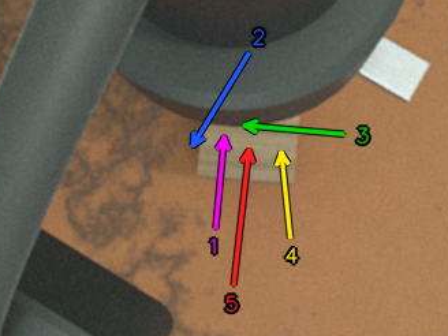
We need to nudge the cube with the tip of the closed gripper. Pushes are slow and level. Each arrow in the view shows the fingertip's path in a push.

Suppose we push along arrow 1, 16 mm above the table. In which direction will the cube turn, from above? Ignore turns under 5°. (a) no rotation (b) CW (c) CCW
b
